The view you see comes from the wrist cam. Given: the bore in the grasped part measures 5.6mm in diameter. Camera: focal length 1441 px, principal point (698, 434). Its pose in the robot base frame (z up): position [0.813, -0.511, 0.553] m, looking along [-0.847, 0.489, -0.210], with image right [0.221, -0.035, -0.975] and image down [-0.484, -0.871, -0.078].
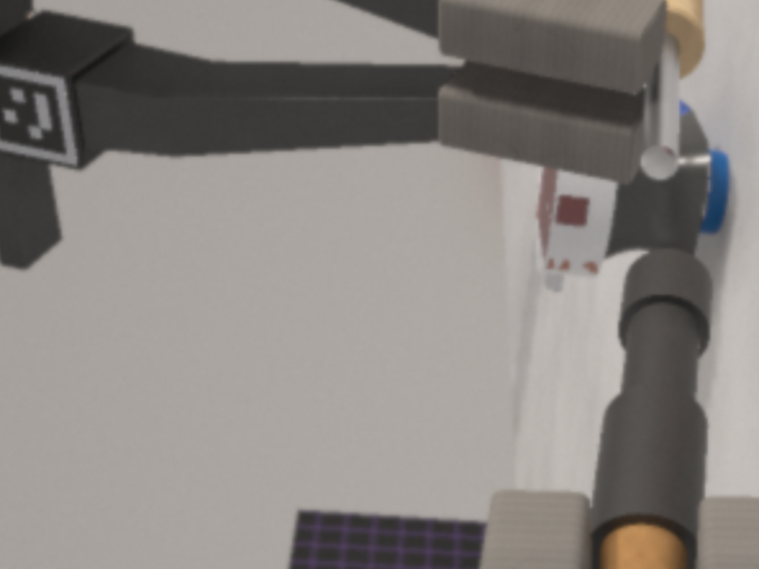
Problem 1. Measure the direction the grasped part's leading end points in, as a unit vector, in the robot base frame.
[-0.34, 0.93, -0.15]
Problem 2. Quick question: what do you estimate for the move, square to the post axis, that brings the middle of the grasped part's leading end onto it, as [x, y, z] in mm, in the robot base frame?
[4.9, 2.3, 2.5]
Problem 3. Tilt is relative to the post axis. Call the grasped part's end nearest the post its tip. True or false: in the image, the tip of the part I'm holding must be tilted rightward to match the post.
False
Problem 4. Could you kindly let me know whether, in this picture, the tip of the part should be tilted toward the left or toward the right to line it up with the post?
The tip should be tilted toward the left.
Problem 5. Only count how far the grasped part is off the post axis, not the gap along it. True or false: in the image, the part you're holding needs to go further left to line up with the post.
True
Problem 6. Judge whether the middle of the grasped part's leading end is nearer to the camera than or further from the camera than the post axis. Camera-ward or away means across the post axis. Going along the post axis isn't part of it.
further
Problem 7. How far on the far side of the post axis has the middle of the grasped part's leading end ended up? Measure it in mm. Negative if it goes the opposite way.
+5.7
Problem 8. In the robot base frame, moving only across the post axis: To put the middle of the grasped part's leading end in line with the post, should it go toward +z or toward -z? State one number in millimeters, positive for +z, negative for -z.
+2.5
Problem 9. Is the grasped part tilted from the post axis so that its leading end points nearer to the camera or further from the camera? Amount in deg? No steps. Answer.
nearer, 1°
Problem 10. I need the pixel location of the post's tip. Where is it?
(659, 164)
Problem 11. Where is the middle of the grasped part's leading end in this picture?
(668, 285)
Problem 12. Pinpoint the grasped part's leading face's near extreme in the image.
(669, 247)
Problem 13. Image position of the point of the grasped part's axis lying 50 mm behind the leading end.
(643, 555)
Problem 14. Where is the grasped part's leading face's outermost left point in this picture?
(624, 282)
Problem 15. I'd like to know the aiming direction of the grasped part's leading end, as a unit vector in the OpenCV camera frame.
[0.03, -0.63, 0.78]
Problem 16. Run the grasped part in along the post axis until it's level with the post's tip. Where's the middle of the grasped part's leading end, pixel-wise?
(670, 201)
